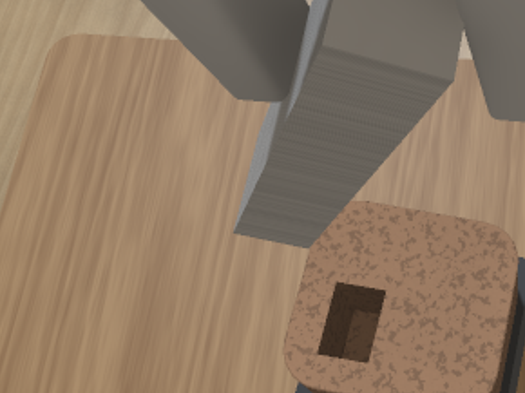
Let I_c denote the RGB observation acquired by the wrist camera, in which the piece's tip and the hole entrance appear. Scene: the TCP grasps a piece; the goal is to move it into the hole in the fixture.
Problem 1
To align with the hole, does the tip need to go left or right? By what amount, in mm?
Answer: left, 0.6 mm
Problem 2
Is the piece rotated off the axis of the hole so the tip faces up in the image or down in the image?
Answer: up
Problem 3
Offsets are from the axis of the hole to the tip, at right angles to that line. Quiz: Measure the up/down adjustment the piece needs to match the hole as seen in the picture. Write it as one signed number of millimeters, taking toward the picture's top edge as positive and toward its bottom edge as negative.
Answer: -3.6 mm
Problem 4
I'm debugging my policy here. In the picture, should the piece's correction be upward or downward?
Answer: Downward
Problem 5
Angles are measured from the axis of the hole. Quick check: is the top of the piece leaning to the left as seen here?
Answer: No.
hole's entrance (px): [352, 321]
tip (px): [283, 190]
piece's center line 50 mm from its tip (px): [348, 79]
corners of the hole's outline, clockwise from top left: [336, 281], [386, 290], [368, 363], [316, 354]
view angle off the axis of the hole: 15 deg
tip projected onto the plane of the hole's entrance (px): [356, 305]
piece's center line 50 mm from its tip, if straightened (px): [183, 30]
